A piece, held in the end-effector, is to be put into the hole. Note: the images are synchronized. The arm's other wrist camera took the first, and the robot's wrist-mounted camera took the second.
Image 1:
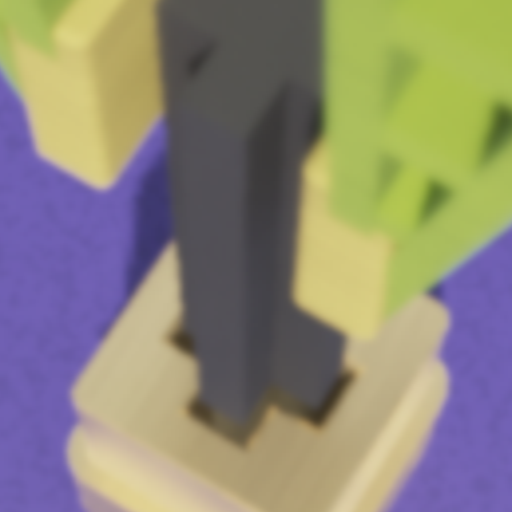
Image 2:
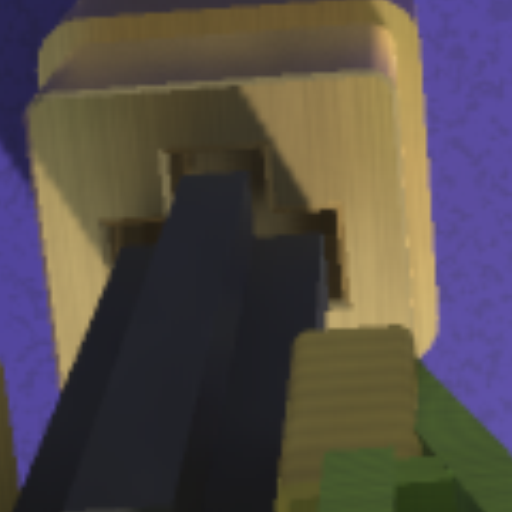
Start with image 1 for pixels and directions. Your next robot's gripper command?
It's lined up and straight, so push it straight in.
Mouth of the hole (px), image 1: [262, 353]
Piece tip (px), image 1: [262, 348]
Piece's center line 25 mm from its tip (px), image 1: [266, 254]
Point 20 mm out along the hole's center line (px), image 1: [265, 280]
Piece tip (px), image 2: [225, 271]
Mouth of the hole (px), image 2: [225, 265]
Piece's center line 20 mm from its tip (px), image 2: [205, 356]
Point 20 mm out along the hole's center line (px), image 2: [206, 345]
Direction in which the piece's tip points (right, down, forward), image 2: [-0.01, -0.35, 0.94]
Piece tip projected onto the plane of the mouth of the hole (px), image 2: [226, 265]
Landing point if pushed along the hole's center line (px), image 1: [262, 354]
